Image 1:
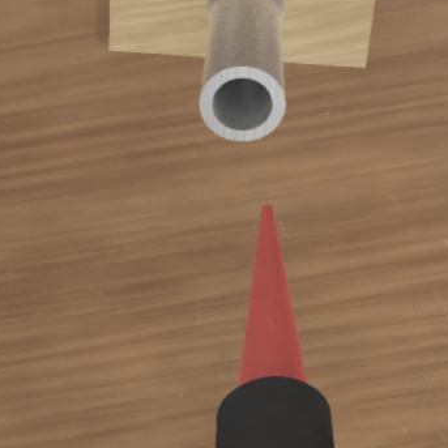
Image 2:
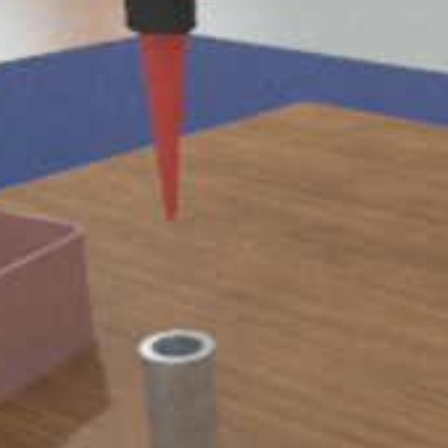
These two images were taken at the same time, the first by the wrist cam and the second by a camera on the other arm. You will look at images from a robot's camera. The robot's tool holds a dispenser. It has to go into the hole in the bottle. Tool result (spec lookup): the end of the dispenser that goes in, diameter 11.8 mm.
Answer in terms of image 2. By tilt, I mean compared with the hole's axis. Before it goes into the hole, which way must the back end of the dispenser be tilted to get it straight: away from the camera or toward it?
The back end must be tilted 2° toward the camera.
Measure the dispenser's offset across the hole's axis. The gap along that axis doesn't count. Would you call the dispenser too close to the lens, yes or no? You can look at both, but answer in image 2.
No
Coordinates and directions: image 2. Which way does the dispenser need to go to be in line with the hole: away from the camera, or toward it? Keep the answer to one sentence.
It needs to go toward the camera.
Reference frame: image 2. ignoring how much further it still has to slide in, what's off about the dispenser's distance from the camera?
it's too far
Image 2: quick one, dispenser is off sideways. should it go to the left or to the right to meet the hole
to the left
